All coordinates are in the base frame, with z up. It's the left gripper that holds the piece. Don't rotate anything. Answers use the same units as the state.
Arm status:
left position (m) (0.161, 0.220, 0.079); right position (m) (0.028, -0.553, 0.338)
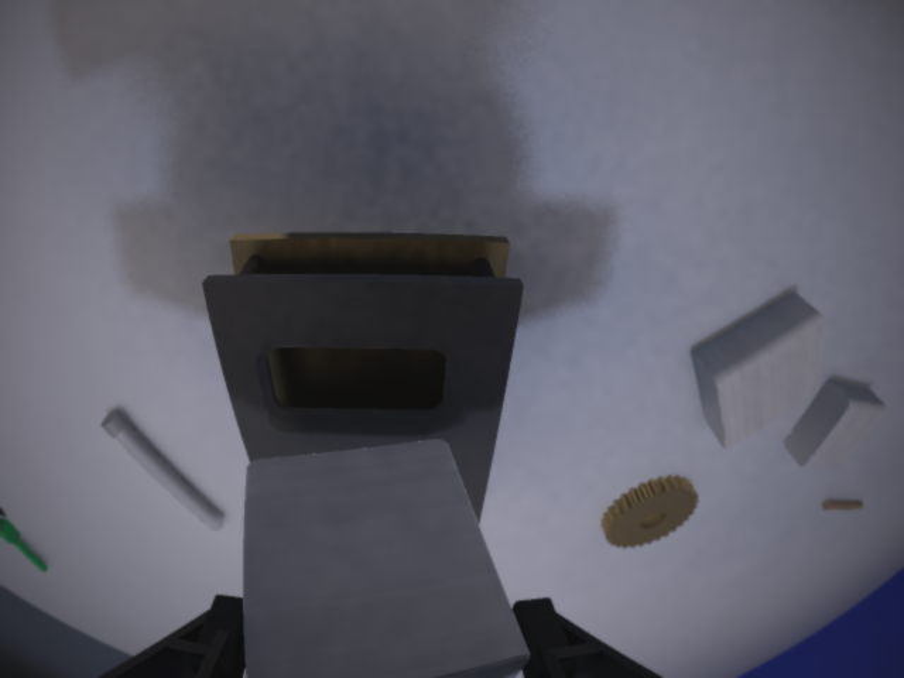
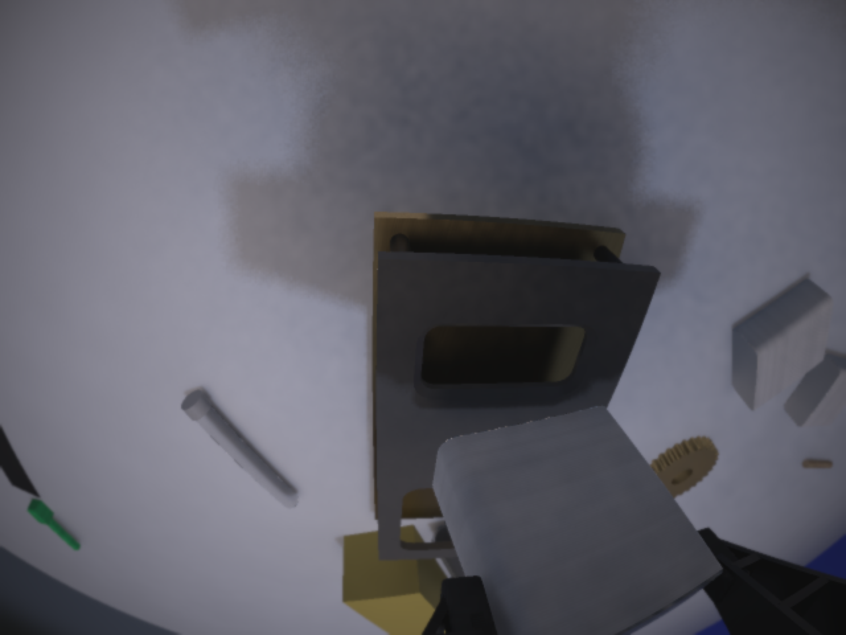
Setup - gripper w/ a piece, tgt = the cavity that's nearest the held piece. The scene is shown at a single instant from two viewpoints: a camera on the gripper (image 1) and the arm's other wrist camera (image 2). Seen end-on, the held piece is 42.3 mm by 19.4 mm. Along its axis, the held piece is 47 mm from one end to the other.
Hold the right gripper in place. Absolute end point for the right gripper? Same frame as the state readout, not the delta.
(0.028, -0.553, 0.338)
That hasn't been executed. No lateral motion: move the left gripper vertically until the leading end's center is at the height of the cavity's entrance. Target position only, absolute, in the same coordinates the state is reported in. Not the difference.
(0.161, 0.220, 0.058)
